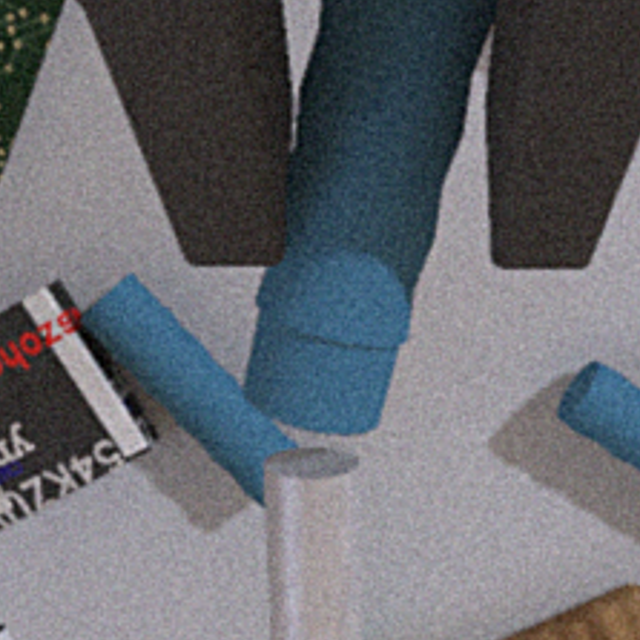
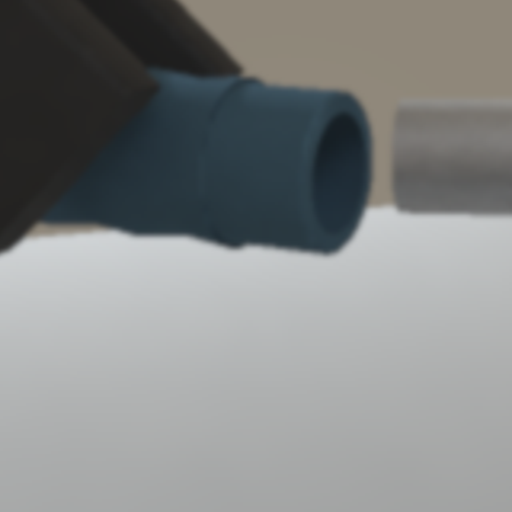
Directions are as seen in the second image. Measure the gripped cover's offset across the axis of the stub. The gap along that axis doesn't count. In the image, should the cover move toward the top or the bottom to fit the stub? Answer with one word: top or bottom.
top
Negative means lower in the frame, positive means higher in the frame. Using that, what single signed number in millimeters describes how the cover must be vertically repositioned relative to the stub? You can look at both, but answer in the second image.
+2 mm
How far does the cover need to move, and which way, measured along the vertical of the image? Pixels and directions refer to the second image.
2 mm toward the top
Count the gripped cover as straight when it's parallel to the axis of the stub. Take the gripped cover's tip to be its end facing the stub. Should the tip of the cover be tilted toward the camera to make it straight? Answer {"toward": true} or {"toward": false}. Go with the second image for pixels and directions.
{"toward": false}
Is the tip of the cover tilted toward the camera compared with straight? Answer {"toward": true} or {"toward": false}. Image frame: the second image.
{"toward": true}
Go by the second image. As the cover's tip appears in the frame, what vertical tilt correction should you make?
Tip tilted up
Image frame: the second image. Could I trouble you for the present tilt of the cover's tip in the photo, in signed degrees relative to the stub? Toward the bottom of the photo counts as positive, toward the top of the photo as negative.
+4.3°
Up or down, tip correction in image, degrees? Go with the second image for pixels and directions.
Up 4.3°
